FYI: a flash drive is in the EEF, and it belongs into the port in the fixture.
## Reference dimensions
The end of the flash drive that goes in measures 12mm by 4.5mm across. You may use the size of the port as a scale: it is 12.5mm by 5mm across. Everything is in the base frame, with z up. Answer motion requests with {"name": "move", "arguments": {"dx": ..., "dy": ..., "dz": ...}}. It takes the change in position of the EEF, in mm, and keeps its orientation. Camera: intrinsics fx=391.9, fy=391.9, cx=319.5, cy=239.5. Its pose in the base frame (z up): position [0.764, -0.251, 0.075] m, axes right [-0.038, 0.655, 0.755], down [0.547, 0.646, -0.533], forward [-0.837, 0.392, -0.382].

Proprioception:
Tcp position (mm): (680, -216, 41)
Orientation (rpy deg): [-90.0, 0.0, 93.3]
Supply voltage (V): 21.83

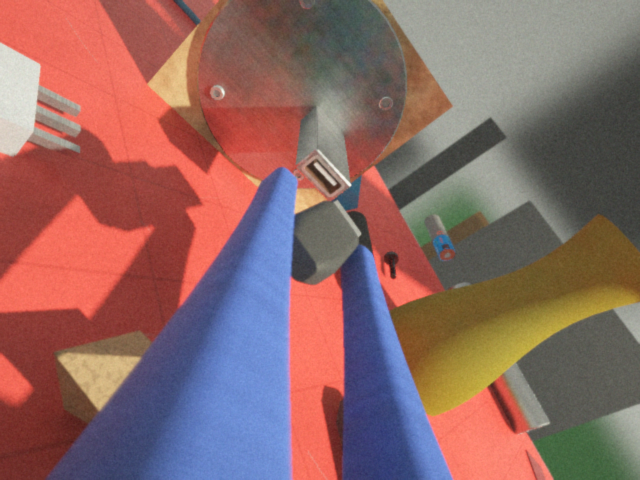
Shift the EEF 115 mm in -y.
{"name": "move", "arguments": {"dx": 0, "dy": -115, "dz": 0}}

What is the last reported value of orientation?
[-90.0, 0.0, 93.3]
